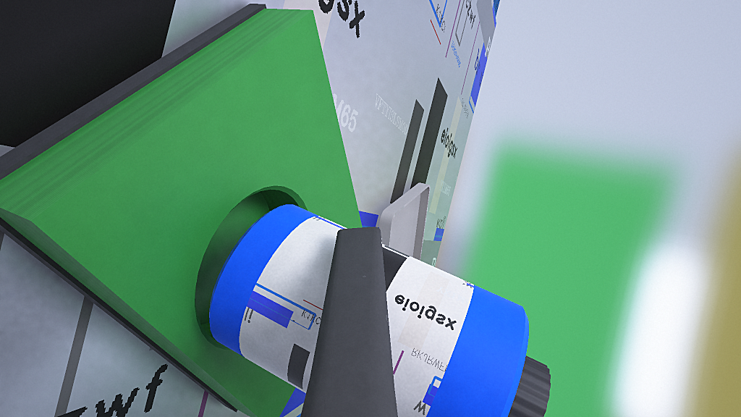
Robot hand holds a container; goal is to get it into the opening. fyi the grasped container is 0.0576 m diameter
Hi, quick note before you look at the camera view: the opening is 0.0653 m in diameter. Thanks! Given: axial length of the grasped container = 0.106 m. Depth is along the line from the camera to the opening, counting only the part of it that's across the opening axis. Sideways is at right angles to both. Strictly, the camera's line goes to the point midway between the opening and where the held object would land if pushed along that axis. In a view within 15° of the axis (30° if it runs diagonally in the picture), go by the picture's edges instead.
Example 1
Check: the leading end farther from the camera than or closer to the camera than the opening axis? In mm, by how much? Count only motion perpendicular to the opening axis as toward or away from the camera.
9.1 mm closer

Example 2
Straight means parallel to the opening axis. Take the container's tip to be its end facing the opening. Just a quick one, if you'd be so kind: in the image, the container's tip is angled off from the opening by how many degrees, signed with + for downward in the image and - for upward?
-6°

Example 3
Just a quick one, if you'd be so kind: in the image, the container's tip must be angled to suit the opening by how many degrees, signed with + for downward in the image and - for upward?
+6°

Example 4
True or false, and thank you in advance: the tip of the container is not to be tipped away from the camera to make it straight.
False

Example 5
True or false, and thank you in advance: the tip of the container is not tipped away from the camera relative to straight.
True
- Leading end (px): [260, 270]
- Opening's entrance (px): [263, 266]
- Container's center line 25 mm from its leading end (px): [315, 298]
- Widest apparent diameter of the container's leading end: 144 px
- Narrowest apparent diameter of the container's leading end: 60 px
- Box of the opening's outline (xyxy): [199, 190, 308, 344]
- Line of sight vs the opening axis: 55°
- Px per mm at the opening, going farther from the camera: 1.4
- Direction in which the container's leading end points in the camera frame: [-0.89, -0.38, 0.25]
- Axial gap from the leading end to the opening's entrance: 5.6 mm
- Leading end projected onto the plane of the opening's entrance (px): [249, 266]
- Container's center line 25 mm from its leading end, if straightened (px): [314, 290]
